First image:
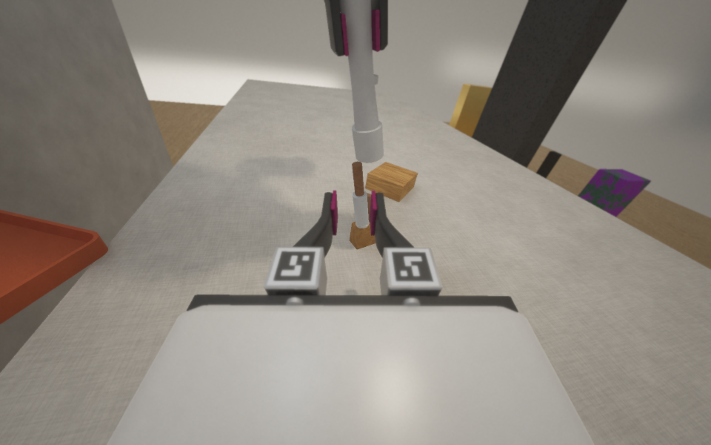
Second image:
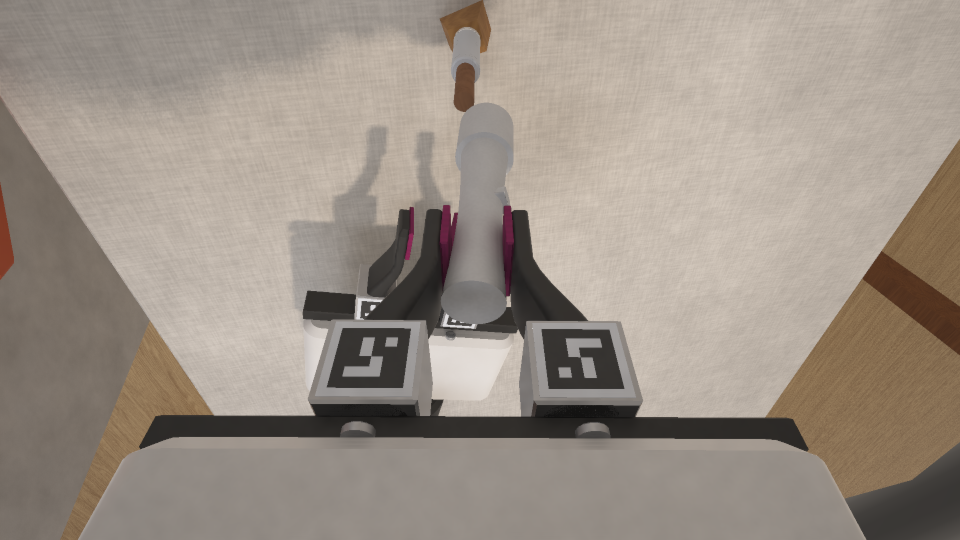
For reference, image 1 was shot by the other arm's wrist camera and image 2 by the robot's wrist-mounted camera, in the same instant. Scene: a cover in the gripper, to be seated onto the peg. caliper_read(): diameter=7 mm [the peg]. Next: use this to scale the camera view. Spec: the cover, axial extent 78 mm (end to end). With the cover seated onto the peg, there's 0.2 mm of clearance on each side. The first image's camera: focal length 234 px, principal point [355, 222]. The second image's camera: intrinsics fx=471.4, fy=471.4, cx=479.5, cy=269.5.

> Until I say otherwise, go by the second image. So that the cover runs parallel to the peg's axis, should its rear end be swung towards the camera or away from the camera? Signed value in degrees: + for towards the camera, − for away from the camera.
0
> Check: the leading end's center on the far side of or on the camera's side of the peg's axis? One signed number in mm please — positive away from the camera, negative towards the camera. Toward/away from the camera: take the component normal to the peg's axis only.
5.3
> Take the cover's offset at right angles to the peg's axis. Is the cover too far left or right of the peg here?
right
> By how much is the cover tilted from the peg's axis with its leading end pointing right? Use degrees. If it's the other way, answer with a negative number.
3
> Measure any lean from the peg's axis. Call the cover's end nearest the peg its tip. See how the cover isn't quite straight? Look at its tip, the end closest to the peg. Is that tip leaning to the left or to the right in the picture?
Right
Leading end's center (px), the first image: [369, 155]
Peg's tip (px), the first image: [357, 164]
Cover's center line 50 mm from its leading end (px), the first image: [360, 63]
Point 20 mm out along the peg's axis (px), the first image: [354, 135]
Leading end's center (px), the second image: [486, 127]
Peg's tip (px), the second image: [463, 102]
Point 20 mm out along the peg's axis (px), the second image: [462, 131]
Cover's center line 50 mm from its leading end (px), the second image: [479, 222]
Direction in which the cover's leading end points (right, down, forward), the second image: [0.05, -0.71, 0.71]
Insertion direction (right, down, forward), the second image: [0.00, -0.71, 0.71]
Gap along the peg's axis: 7.4 mm
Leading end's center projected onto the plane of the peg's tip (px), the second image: [486, 117]
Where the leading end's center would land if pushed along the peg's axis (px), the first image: [370, 165]
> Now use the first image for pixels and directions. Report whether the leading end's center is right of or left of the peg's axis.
Right
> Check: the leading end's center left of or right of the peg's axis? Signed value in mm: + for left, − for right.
-8.7
